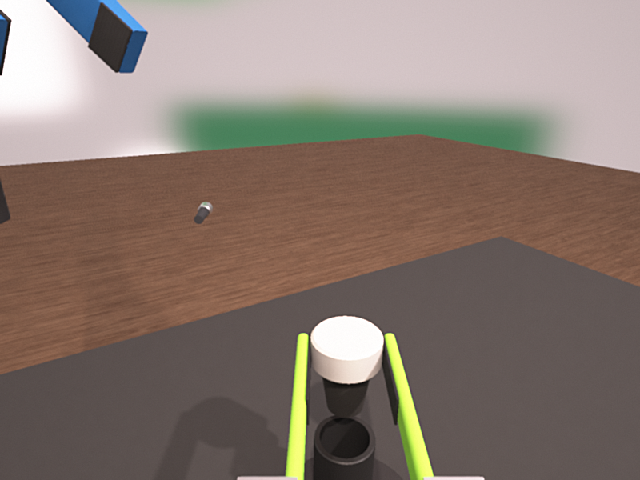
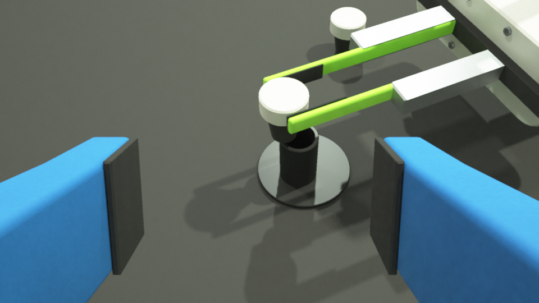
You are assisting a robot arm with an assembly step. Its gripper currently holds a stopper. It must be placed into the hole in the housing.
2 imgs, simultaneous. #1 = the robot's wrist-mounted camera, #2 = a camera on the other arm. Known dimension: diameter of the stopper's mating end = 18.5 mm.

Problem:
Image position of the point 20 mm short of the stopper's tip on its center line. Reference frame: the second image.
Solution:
(283, 108)

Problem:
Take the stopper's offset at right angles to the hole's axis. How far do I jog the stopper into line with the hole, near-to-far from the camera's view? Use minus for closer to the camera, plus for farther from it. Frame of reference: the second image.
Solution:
+3.7 mm

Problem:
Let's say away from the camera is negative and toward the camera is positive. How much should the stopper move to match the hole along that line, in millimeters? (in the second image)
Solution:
-3.7 mm

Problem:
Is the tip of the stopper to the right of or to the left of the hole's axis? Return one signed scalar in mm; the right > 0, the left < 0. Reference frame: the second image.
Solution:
-8.7

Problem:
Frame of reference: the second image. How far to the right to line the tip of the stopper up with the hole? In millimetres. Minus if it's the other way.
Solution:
8.7

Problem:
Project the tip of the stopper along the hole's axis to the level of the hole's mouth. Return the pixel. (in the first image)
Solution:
(344, 417)

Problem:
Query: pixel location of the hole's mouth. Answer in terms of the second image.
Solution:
(298, 136)

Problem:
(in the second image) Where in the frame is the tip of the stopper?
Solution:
(283, 133)

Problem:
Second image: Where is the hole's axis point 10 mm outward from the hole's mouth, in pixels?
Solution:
(299, 124)

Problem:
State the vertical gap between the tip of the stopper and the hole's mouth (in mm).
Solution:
7.0

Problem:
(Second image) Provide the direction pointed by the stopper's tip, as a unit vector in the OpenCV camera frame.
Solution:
[0.02, 0.61, 0.79]

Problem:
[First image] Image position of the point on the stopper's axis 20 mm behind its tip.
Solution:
(346, 361)

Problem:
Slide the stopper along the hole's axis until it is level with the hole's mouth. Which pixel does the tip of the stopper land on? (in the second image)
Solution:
(283, 141)

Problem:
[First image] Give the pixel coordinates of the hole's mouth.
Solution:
(344, 436)

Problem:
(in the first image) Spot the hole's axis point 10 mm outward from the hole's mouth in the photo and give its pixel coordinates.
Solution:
(345, 416)

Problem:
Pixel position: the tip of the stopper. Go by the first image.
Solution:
(345, 403)
